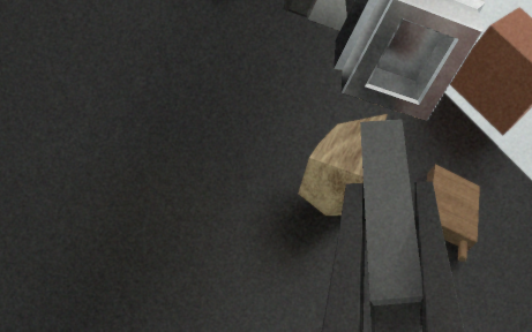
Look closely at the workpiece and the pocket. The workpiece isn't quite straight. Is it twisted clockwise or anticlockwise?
anticlockwise

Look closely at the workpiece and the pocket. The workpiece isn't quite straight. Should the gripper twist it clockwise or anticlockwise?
clockwise

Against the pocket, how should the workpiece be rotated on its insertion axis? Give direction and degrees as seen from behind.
Clockwise 25.6°

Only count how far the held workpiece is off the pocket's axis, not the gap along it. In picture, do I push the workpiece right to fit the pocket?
Yes

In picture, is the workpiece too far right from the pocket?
No

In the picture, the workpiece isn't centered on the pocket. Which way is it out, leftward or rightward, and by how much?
Leftward, 8 mm

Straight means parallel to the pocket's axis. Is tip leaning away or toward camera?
toward

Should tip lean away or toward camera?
away

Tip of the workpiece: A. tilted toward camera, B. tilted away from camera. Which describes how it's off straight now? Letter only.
A

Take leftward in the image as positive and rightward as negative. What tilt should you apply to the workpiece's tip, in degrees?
-1.8°

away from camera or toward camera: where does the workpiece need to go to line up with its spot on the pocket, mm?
toward camera, 16 mm

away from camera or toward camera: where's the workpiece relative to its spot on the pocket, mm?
away from camera, 16 mm
